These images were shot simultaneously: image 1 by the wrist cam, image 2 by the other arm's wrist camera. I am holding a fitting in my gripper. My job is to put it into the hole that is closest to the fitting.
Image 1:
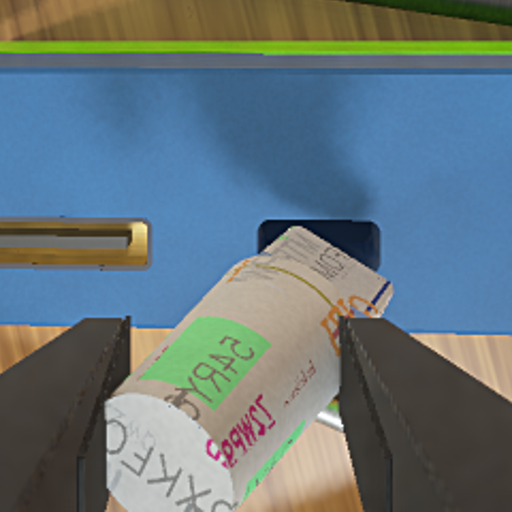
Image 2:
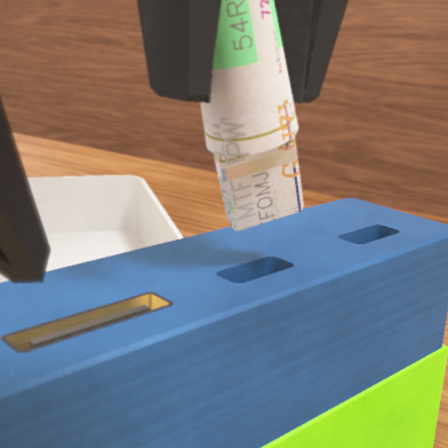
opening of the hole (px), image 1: [318, 247]
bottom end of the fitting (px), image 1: [336, 270]
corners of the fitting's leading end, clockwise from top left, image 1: [296, 223], [394, 284], [376, 318], [280, 257]
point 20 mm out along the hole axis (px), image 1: [321, 281]
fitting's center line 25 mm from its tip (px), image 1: [281, 331]
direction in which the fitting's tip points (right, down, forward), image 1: [0.39, -0.07, 0.92]
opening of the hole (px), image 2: [255, 269]
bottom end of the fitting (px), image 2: [265, 214]
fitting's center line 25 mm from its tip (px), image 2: [250, 123]
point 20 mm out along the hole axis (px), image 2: [259, 192]
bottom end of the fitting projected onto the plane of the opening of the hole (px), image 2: [262, 267]
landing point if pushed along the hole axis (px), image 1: [333, 247]

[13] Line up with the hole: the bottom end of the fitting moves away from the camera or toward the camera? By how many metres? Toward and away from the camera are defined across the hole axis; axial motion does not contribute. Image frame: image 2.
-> 0.002 m toward

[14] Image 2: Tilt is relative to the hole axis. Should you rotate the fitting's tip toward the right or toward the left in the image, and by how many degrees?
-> Toward the left, 11°

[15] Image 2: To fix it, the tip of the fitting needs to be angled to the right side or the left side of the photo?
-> It needs to be angled to the left side.

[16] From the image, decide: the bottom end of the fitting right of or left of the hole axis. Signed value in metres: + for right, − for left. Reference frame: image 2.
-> 0.002

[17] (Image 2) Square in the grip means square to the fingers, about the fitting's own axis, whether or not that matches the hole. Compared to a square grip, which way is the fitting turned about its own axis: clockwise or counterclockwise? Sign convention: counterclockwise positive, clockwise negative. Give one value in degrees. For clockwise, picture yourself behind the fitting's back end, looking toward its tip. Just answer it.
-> -25

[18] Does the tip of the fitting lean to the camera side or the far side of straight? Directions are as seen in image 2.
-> It leans to the far side, by 17°.

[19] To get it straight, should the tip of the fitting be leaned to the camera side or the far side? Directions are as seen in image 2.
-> Lean it 17° to the camera side.

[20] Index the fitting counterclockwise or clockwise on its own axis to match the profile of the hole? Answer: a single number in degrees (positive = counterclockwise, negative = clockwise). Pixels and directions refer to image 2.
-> 26

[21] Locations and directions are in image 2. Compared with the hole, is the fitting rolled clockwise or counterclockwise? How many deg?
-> 26 degrees clockwise

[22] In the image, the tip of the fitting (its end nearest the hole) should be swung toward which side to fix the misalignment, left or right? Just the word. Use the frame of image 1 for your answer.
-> left
